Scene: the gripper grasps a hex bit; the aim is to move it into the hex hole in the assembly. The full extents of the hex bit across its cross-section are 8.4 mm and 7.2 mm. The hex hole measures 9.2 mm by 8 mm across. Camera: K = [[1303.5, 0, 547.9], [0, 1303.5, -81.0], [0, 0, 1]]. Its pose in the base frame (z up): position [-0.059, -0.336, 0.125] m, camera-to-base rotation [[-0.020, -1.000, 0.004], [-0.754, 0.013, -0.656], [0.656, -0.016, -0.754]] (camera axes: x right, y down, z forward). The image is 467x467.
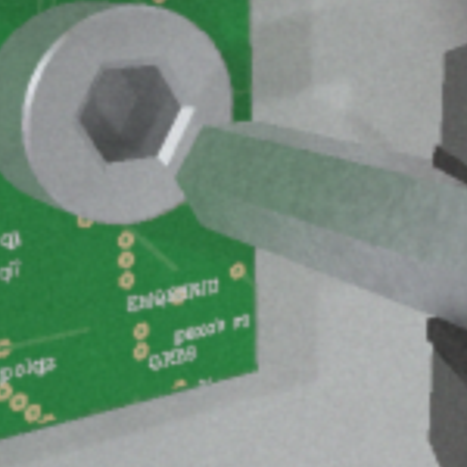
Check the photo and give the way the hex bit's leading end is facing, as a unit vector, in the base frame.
[-0.01, -0.04, -1.00]
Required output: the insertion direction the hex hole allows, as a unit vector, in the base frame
[0.00, 0.00, -1.00]
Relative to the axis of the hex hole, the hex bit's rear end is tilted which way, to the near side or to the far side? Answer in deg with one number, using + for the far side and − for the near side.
-3
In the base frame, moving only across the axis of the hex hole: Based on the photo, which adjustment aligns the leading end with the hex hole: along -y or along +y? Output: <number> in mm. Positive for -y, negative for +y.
1.5
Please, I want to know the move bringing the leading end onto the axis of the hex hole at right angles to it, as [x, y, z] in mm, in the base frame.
[2.2, -1.5, 0.0]
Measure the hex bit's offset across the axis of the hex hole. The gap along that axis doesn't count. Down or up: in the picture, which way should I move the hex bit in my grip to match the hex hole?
up
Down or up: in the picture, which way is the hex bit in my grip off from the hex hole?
down
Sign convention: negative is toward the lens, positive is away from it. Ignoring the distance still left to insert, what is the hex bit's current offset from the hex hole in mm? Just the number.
-0.7
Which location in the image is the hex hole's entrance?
(135,114)
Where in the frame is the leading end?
(226,171)
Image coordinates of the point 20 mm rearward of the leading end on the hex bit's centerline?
(365,213)
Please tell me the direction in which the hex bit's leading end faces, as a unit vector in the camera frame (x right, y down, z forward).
[-0.62, 0.02, 0.78]
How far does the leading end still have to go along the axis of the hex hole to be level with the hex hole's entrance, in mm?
19.4 mm
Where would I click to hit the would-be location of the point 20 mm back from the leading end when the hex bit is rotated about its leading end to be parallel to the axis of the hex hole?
(378,213)
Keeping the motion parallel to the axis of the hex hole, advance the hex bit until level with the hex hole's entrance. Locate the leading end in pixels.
(118,141)
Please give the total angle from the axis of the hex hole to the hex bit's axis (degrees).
3°
